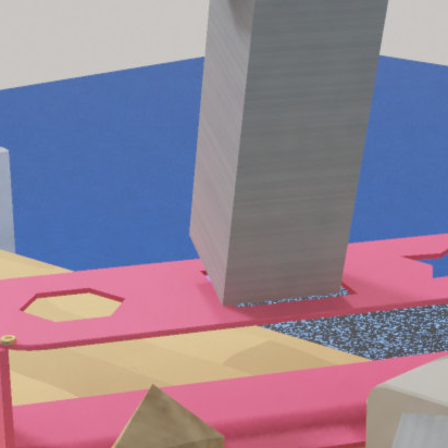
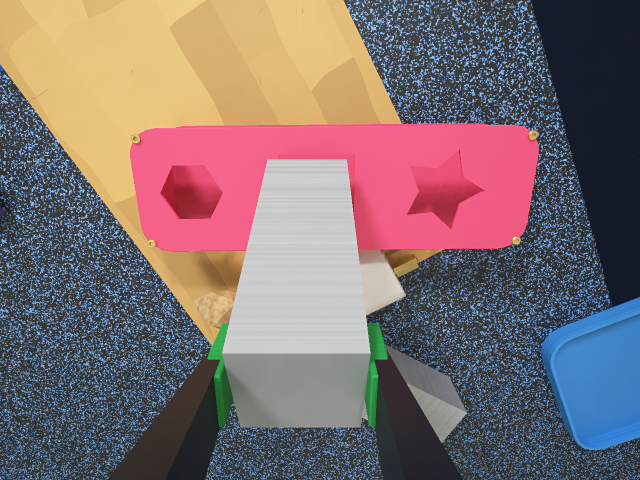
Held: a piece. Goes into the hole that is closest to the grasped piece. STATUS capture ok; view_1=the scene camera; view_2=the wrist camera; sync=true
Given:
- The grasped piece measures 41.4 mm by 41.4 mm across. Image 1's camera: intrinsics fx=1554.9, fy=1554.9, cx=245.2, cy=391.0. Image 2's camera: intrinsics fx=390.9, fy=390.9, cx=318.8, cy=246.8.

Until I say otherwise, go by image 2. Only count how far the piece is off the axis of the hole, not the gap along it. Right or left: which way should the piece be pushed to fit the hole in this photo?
It should be pushed to the right.
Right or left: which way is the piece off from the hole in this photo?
It's off to the left.
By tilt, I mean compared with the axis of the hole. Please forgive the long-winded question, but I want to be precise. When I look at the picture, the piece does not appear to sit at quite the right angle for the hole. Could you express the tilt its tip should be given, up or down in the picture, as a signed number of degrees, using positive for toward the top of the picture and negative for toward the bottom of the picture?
-20°
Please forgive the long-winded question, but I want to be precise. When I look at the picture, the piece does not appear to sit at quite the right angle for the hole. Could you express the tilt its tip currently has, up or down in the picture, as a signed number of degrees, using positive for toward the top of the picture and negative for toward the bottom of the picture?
+20°
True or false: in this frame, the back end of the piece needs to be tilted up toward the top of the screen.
True
